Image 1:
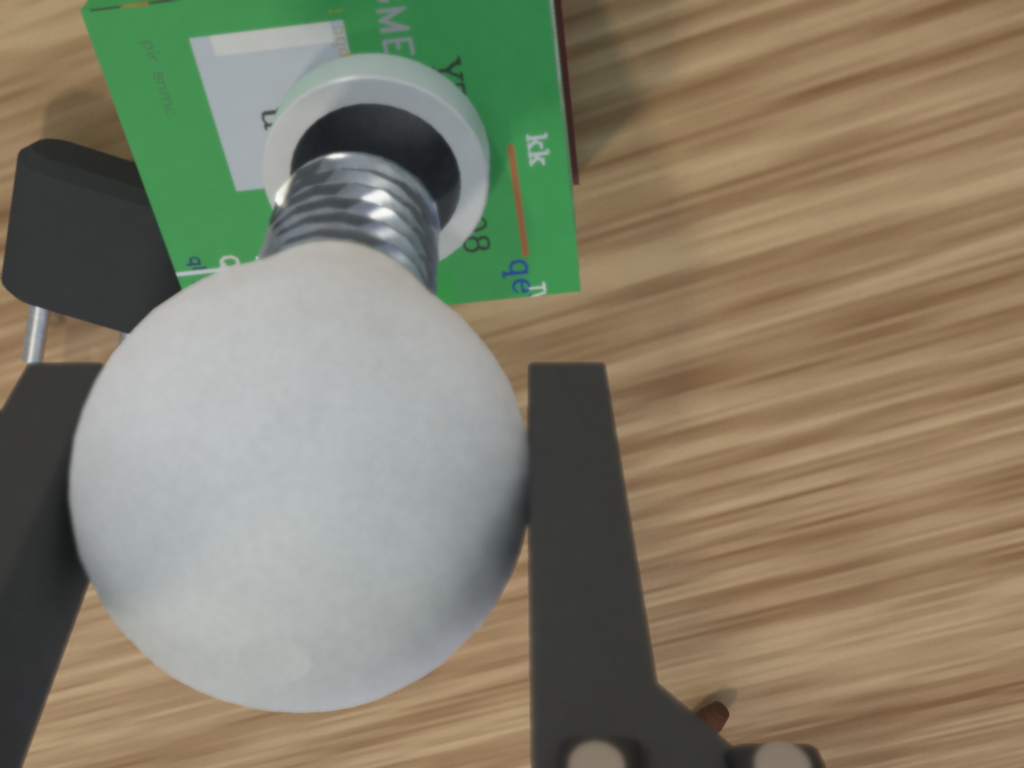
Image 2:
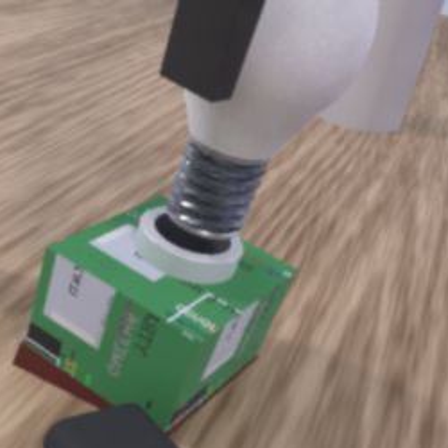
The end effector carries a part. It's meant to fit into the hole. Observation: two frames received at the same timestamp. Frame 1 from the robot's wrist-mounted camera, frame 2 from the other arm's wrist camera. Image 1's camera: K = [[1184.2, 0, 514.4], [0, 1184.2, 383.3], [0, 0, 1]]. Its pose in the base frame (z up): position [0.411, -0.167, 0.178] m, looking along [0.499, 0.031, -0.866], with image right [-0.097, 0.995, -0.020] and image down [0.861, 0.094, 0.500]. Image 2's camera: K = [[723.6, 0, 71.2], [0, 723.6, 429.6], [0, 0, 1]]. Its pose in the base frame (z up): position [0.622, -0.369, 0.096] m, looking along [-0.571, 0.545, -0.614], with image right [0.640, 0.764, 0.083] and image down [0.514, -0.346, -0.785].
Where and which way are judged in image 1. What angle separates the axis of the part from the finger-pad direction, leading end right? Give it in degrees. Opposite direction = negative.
0
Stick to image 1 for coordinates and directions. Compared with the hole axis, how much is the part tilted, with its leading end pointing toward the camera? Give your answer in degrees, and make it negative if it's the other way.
-1
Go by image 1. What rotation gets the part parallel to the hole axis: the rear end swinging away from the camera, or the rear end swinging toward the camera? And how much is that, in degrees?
away, 1 degree
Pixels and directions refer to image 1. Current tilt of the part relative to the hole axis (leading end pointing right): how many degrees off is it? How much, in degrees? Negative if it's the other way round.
0
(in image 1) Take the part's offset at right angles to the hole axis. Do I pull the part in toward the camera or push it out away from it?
Pull it in toward the camera, 3.7 mm.
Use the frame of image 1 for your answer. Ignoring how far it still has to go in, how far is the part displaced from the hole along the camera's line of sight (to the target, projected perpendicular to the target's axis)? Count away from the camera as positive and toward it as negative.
+3.7 mm
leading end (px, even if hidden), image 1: [357, 223]
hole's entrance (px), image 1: [375, 182]
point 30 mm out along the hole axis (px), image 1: [355, 292]
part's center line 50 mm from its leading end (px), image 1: [316, 440]
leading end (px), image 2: [202, 220]
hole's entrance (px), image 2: [192, 232]
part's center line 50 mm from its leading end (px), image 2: [263, 54]
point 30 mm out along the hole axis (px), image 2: [225, 144]
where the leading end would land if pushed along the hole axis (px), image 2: [195, 239]
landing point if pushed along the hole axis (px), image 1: [362, 200]
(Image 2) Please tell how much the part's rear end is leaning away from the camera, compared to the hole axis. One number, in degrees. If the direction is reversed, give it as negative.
0
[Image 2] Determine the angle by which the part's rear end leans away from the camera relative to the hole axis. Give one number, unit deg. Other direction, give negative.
0
